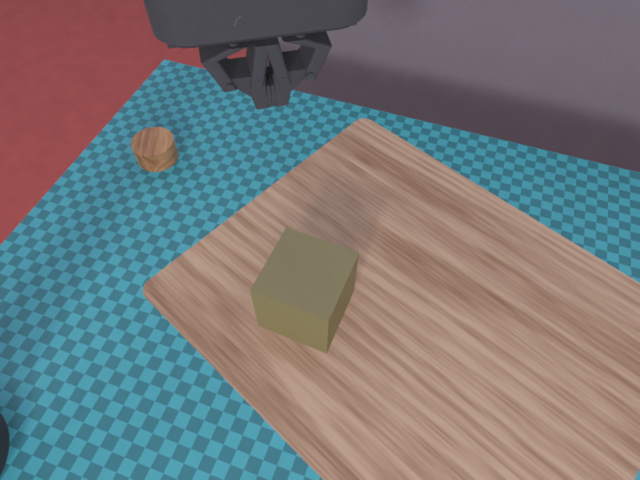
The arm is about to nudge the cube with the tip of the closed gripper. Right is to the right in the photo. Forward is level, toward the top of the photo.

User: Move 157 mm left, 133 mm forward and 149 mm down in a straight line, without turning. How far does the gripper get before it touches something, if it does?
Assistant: All the way
